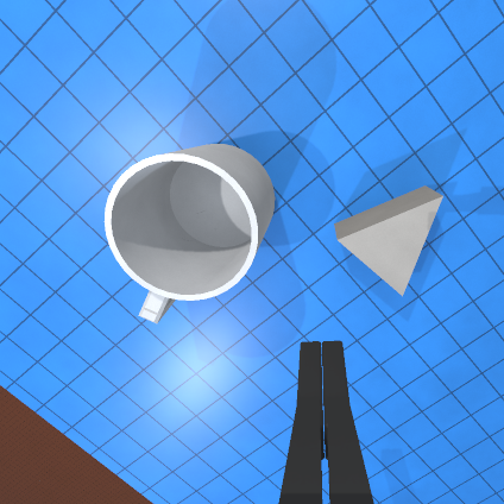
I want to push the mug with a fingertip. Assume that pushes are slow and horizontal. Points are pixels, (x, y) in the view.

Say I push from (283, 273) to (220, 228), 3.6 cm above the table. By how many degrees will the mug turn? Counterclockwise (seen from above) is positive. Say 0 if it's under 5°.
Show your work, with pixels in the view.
In the view, it goes mostly left.
The center of mass is at (204, 218).
The push's line passes through the center of mass.
Pushing left, through the center of mass, slides it with almost no turn.
Answer: 0
